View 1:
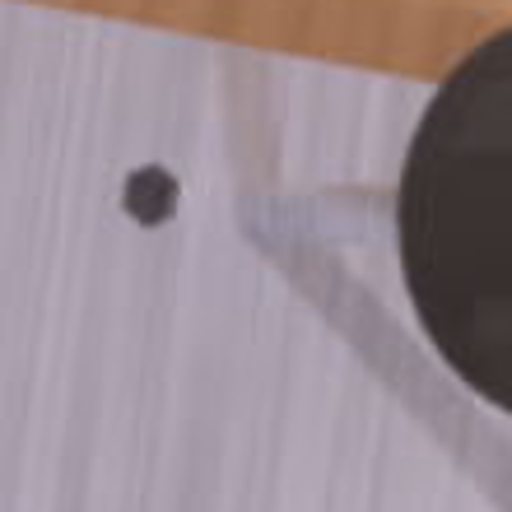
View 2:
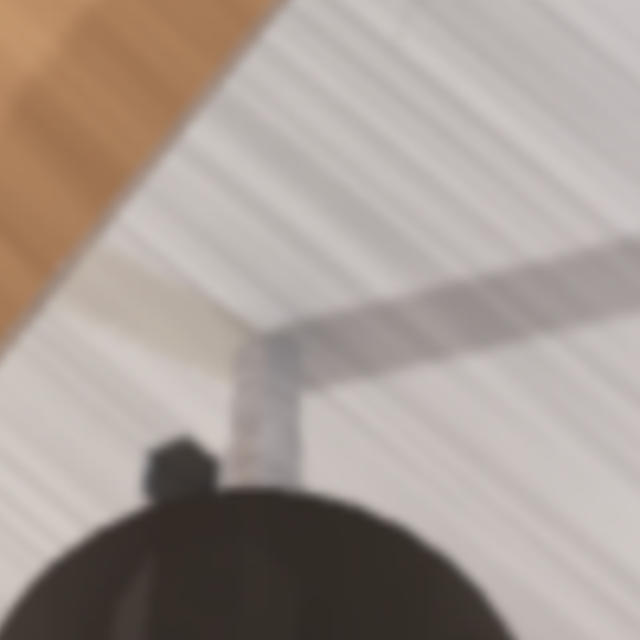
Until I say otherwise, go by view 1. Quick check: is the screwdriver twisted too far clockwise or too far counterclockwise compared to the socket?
counterclockwise
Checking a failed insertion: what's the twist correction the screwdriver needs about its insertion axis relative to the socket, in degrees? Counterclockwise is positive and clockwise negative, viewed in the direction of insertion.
-9°
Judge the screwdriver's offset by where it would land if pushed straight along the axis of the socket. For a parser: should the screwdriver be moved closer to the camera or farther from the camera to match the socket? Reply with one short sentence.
It should be moved closer to the camera.
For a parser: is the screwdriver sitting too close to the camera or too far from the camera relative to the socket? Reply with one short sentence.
It is too far from the camera.
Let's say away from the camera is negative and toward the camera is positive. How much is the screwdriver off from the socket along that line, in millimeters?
-6 mm
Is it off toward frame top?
No
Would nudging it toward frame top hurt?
No
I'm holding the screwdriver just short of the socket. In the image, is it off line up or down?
down
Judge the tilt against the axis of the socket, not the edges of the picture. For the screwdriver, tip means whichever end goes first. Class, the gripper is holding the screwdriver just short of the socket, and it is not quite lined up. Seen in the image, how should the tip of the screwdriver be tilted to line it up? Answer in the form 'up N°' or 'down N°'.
down 5°
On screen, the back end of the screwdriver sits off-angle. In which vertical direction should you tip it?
Up
